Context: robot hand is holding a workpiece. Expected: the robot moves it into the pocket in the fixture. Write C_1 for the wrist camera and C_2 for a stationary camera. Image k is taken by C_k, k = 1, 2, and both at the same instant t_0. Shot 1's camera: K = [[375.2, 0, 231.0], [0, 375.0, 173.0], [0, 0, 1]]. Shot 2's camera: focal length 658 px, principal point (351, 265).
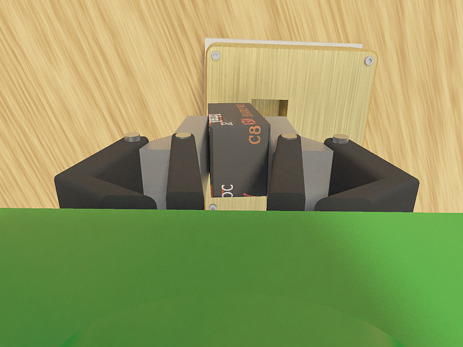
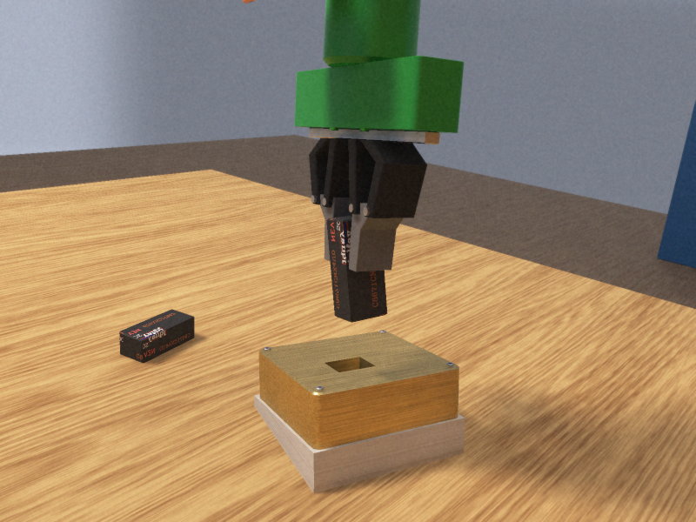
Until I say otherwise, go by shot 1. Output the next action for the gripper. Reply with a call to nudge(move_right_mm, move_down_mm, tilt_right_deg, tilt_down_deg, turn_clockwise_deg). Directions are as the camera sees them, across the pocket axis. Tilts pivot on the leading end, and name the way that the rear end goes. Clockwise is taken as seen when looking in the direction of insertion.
nudge(23.0, 5.7, -3, 4, 2)
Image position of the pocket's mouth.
(268, 121)
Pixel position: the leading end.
(228, 128)
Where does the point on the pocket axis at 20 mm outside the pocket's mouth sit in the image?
(272, 131)
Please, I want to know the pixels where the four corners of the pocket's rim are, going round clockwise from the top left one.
(251, 98), (288, 99), (284, 144), (249, 143)
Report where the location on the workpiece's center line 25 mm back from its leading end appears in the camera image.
(232, 140)
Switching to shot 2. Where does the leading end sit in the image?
(361, 316)
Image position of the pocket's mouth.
(349, 364)
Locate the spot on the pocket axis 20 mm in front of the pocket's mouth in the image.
(349, 333)
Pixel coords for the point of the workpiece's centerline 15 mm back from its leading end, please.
(359, 290)
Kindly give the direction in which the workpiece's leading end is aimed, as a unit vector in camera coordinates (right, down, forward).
[0.08, 0.98, 0.17]
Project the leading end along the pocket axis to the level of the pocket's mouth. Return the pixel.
(360, 377)
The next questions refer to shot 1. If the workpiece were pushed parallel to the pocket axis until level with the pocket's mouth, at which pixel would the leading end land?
(227, 112)
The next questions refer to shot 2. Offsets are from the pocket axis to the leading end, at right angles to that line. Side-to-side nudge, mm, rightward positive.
-6.6 mm
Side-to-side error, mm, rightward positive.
6.6 mm
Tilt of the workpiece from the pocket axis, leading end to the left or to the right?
right
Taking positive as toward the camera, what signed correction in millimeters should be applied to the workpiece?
-22.7 mm
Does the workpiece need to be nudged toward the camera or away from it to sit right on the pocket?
Away from it
